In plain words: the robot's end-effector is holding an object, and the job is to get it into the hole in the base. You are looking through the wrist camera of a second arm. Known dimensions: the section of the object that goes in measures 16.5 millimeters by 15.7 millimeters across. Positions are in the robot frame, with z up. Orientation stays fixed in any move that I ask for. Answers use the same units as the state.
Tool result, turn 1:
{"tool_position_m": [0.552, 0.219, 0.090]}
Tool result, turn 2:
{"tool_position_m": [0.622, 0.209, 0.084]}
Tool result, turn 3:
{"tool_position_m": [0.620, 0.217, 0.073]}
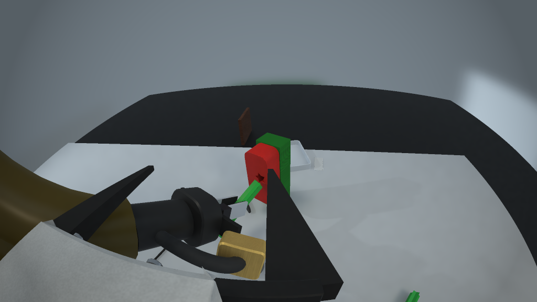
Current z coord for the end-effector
0.073
